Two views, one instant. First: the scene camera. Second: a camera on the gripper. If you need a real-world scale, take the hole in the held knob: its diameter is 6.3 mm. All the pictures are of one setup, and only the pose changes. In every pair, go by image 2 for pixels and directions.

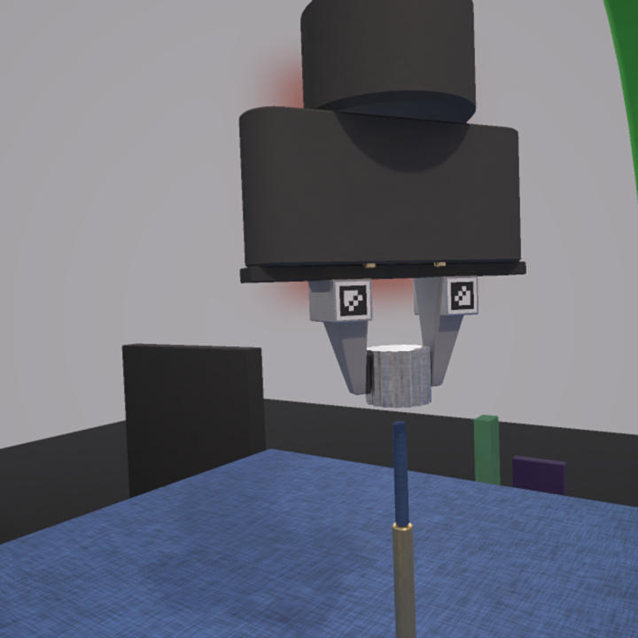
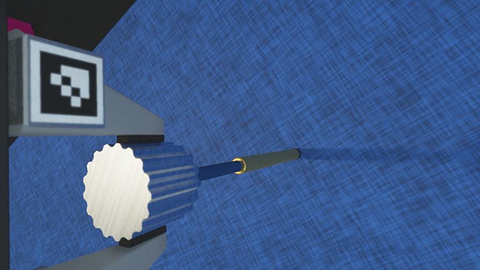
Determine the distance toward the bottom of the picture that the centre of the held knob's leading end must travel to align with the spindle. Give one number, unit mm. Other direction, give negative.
0.0

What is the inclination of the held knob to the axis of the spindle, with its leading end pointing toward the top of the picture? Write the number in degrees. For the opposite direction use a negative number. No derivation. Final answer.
0.0

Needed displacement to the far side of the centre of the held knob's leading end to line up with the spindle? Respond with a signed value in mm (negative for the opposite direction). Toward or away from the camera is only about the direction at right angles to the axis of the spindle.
0.0

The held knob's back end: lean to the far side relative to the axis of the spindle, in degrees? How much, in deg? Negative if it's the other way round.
0.0
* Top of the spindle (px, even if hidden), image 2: (184, 177)
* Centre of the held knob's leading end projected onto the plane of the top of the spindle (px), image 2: (184, 177)

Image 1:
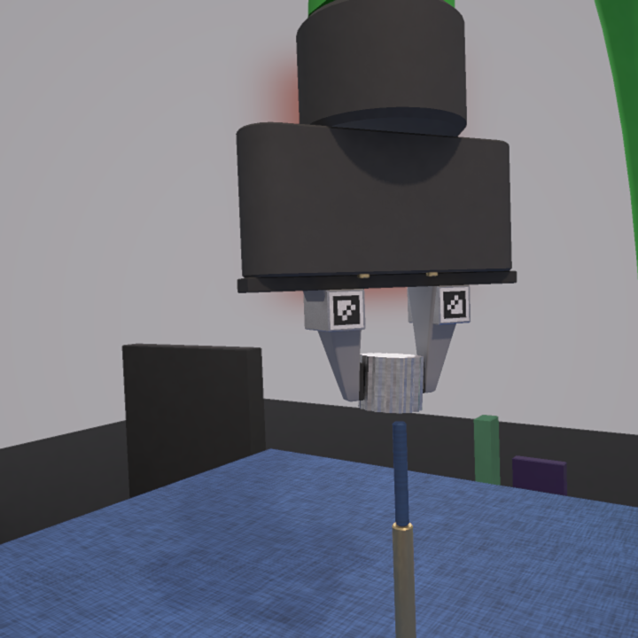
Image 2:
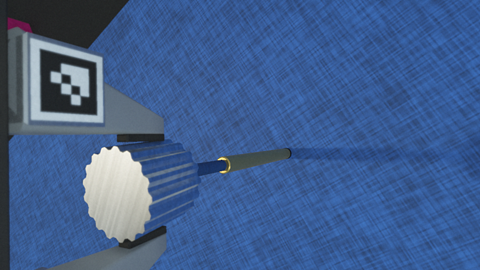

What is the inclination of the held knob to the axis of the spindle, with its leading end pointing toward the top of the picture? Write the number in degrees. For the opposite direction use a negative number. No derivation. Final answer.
4.4

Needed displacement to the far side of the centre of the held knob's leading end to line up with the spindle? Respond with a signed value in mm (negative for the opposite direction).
6.9
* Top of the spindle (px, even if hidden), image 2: (163, 176)
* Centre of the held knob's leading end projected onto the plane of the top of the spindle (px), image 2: (177, 175)

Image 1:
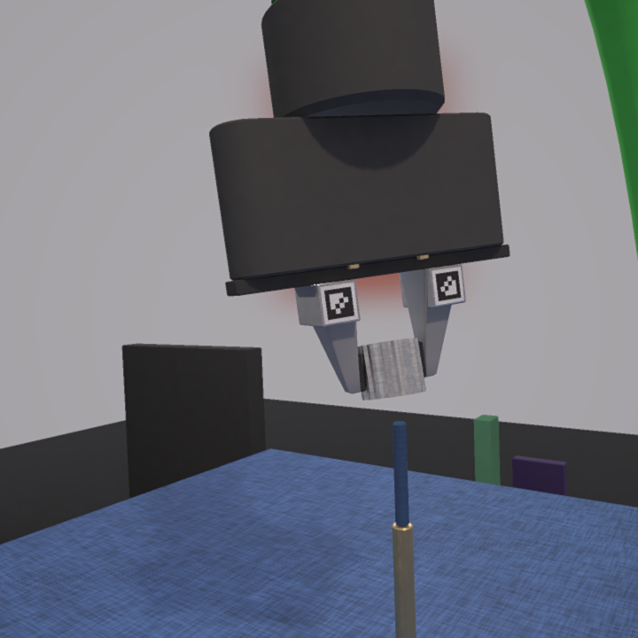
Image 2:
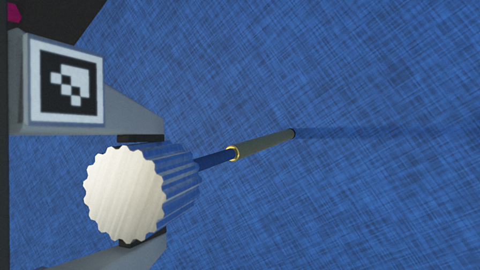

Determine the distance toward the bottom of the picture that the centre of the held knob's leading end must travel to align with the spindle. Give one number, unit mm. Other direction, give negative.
-1.1

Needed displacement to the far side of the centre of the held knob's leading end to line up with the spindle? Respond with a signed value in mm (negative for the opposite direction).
3.6

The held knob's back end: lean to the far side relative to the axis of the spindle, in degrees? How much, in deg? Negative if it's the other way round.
-10.2
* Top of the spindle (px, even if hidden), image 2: (177, 171)
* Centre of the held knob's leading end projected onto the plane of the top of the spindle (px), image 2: (185, 172)
